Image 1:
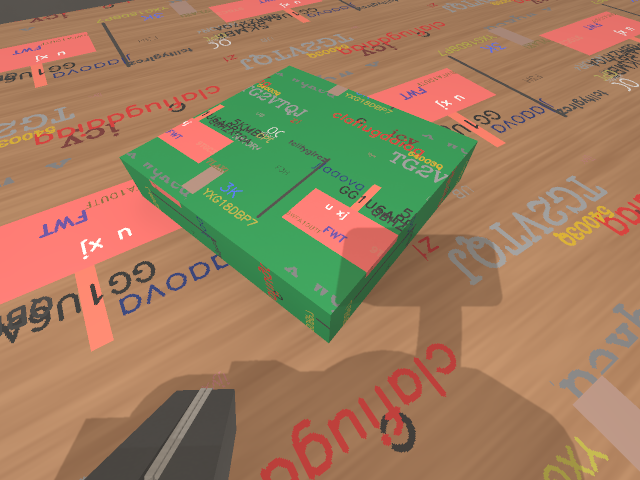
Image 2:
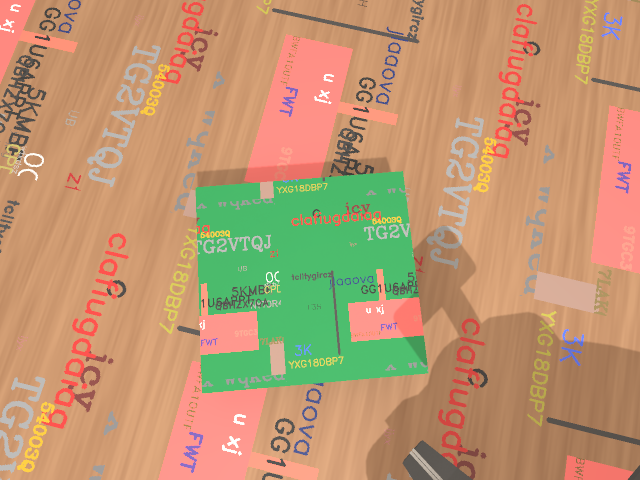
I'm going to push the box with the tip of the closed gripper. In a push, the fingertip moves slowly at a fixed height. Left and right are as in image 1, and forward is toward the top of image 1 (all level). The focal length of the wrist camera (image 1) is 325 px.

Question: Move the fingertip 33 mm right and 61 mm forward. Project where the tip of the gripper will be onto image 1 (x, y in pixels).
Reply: [328, 228]

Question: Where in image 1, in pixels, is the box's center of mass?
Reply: [304, 169]

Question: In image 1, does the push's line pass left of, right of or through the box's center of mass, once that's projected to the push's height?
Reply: Right of it

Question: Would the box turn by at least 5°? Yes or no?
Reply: Yes
